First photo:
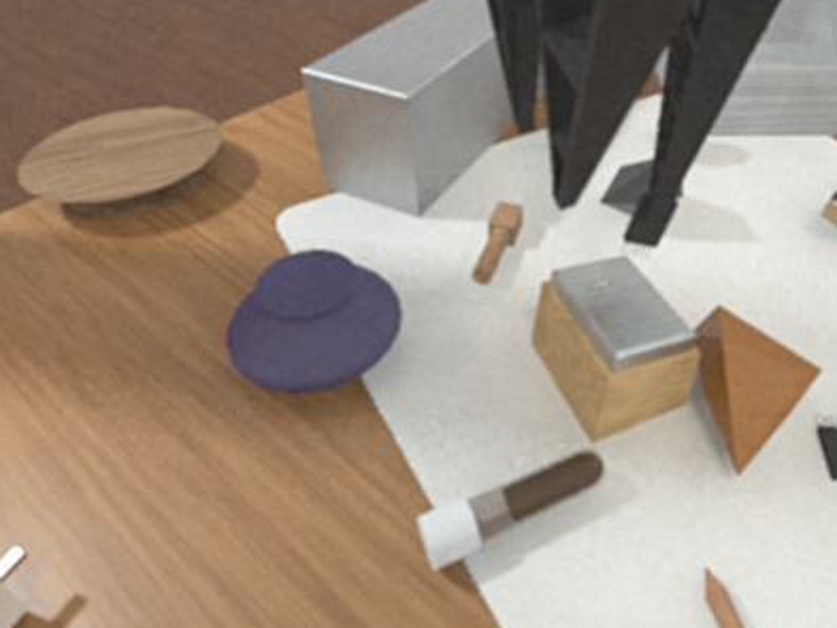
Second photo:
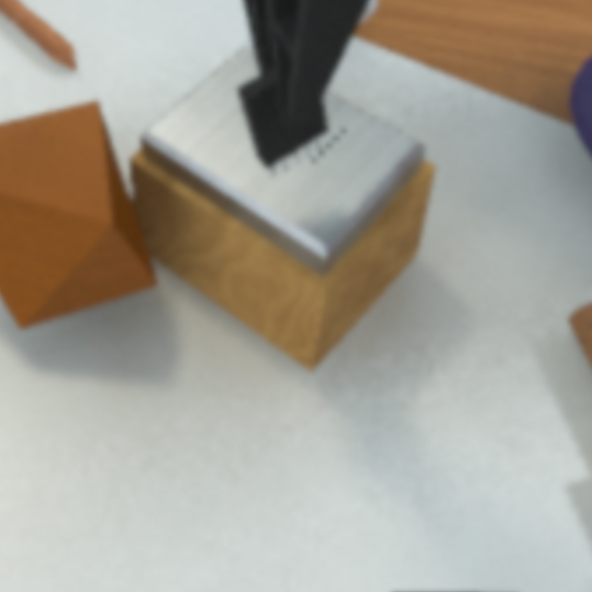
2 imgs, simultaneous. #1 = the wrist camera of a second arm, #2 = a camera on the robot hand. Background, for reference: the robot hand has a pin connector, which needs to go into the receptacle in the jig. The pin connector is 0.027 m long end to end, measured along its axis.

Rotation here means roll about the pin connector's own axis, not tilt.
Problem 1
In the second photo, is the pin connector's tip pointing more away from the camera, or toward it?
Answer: away
